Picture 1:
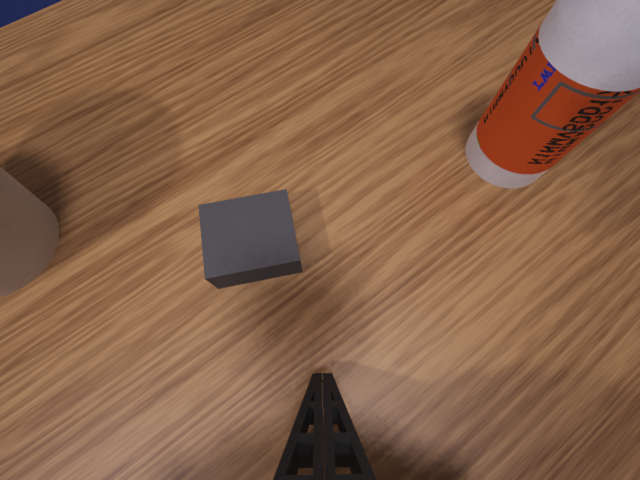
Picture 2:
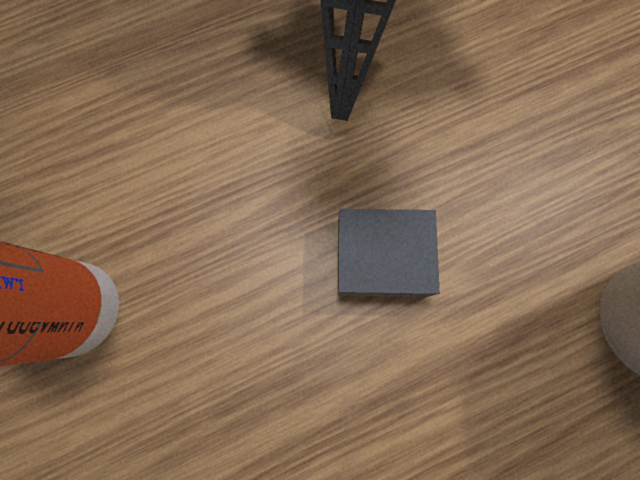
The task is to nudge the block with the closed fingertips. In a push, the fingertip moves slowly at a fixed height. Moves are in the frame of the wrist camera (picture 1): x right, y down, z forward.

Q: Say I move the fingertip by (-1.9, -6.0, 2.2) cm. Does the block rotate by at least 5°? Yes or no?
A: Yes

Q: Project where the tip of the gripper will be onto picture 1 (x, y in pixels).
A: (283, 239)

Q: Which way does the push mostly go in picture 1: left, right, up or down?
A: up

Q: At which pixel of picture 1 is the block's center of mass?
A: (252, 239)

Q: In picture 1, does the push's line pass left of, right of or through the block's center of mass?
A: Right of it
